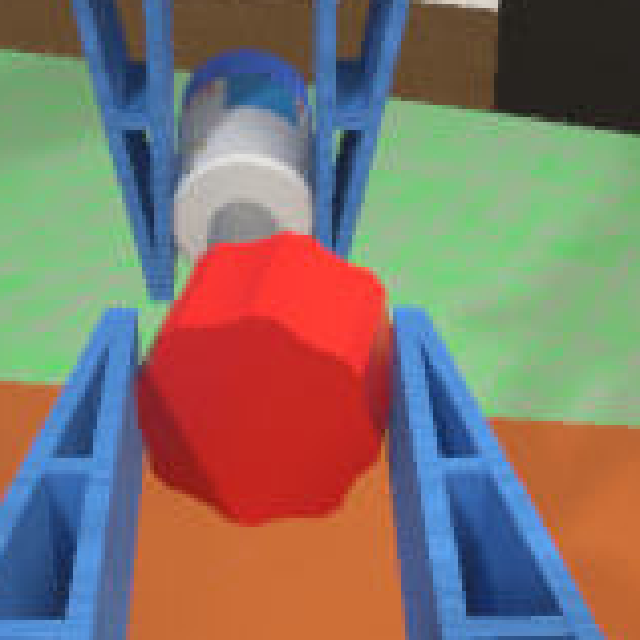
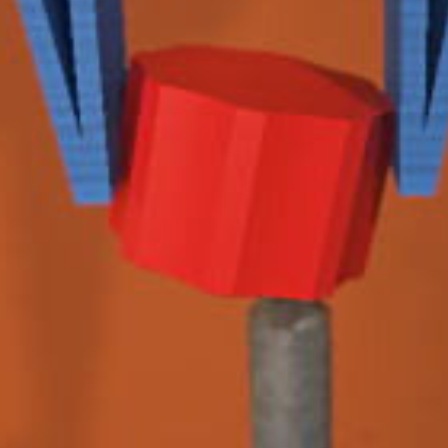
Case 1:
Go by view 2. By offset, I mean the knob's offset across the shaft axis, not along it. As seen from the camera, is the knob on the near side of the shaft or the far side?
near
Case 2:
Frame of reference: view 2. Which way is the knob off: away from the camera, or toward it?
toward
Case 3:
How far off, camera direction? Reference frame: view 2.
5.1 mm too close to the camera.
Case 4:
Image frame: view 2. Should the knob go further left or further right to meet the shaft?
right
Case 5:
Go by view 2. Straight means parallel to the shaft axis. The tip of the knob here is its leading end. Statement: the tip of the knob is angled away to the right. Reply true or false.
false
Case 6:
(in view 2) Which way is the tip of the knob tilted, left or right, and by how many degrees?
Left, 12 degrees
